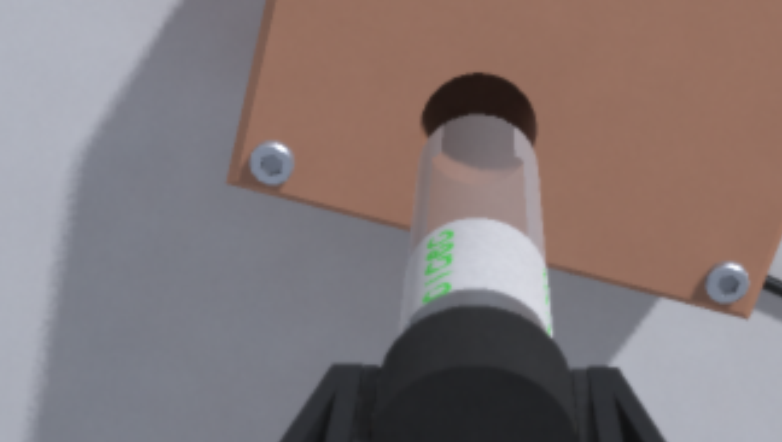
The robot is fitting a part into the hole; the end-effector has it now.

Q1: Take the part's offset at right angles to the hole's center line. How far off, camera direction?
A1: 1.8 mm too close to the camera.
